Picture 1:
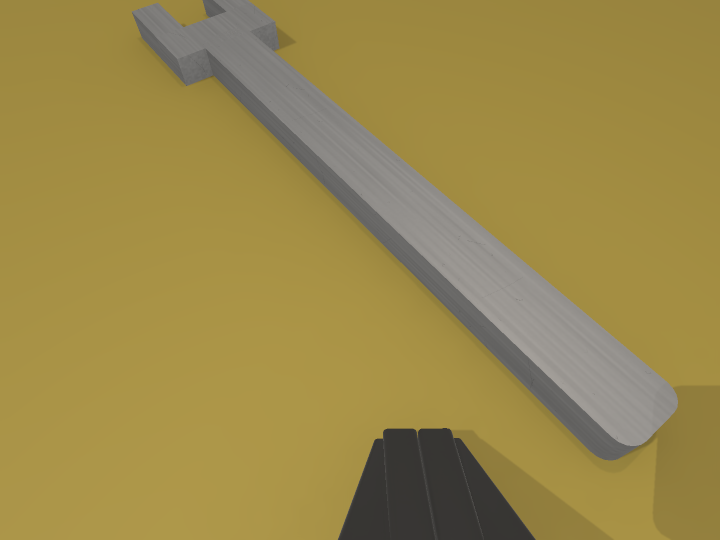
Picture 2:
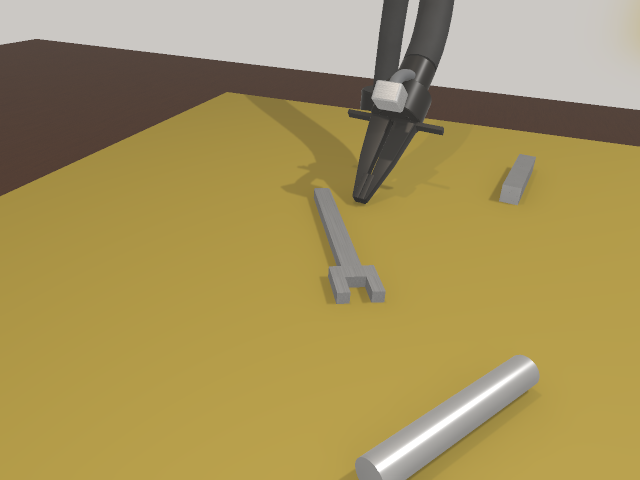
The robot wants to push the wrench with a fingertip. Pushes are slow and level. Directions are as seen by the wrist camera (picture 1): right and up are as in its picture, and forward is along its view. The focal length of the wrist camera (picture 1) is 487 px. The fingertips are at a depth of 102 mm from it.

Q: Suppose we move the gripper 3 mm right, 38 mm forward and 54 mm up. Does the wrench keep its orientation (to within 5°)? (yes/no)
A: no

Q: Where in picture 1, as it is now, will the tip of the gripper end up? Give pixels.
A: (410, 216)

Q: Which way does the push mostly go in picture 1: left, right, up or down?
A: up

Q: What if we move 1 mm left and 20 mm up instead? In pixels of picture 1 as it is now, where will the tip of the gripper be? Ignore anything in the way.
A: (414, 357)

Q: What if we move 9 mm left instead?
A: (371, 453)
